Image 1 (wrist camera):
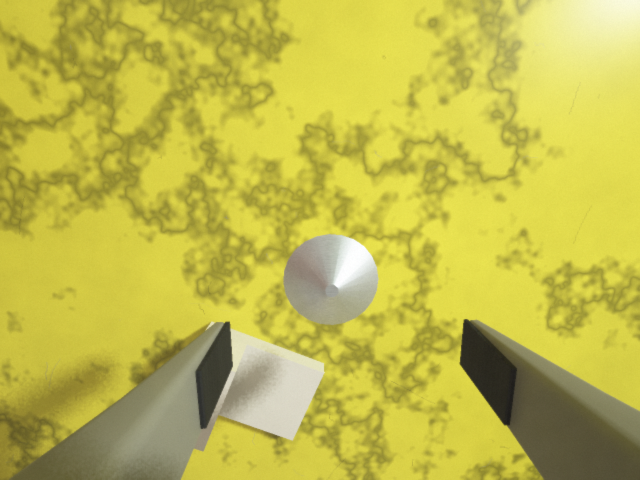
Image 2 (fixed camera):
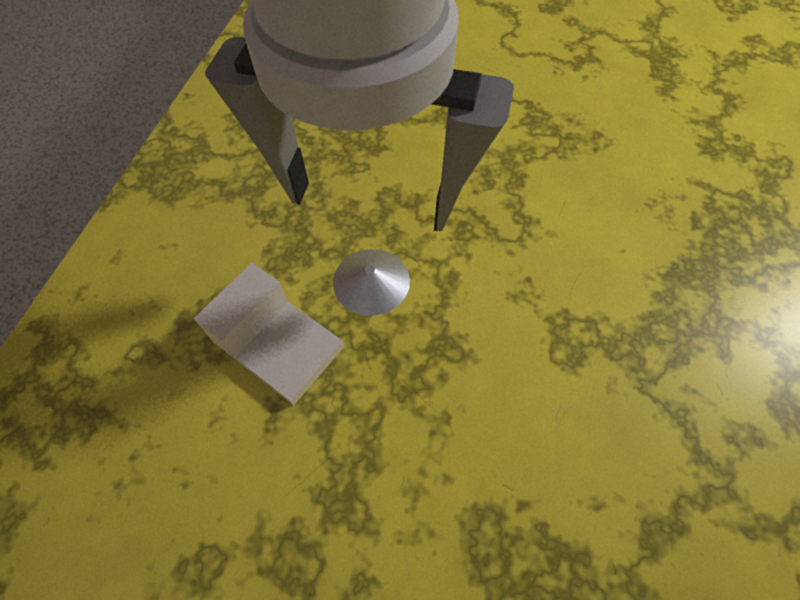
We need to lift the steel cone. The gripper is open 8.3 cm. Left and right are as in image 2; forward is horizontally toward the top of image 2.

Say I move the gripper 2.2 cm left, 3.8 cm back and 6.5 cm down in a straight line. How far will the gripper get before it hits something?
About 5.7 cm
